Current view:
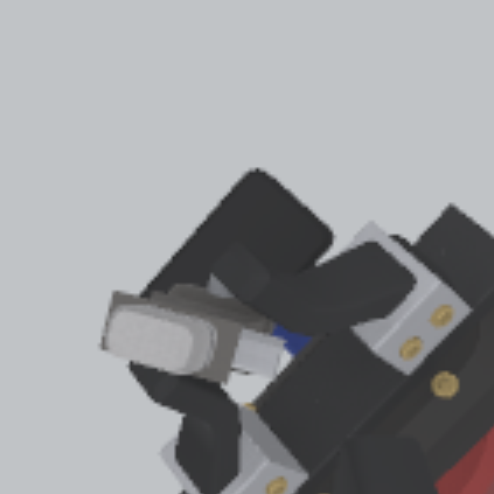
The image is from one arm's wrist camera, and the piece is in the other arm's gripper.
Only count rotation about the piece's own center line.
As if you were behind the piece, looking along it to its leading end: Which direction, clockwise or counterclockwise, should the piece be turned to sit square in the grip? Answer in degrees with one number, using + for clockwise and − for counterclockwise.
-27
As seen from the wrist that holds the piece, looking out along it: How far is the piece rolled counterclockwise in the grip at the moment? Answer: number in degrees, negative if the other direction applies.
-27
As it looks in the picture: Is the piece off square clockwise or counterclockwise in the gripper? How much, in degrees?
27° counterclockwise
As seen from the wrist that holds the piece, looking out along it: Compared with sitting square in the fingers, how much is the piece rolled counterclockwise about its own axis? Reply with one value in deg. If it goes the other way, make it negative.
-27
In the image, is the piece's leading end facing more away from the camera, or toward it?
Toward
